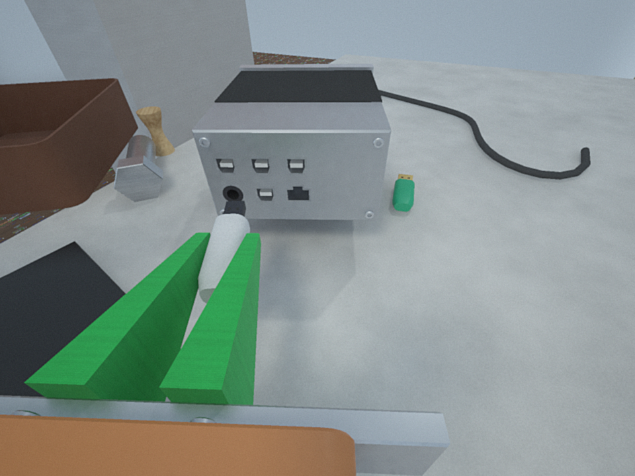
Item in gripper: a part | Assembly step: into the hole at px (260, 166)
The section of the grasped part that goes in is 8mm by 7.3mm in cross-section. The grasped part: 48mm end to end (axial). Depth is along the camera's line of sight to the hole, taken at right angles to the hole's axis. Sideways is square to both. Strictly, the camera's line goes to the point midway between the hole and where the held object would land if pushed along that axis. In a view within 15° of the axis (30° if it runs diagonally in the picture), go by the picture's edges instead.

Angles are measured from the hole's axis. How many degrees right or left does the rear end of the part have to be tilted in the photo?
5° left.

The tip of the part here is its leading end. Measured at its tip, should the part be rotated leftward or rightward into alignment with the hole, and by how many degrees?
Rightward, 5°

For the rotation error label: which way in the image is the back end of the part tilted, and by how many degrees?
Right, 5°

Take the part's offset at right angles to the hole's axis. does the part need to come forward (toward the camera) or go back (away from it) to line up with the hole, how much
forward, 7 mm

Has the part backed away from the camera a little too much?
Yes

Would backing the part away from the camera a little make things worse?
Yes

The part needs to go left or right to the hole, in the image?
Right

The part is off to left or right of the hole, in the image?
Left
